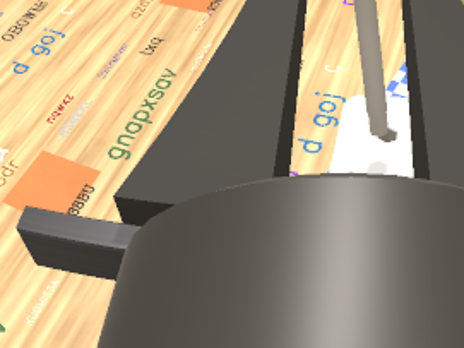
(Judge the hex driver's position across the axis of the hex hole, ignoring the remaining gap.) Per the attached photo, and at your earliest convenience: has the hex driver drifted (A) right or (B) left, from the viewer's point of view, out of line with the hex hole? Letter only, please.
B

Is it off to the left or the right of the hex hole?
left

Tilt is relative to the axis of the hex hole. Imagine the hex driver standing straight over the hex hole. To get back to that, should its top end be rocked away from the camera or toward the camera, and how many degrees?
Toward the camera, 7 degrees.

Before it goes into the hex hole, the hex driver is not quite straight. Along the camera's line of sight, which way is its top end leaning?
Away from the camera

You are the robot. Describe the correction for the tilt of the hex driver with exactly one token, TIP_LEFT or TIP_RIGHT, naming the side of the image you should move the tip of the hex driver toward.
TIP_LEFT

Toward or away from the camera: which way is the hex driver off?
Toward the camera

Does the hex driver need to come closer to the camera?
No.
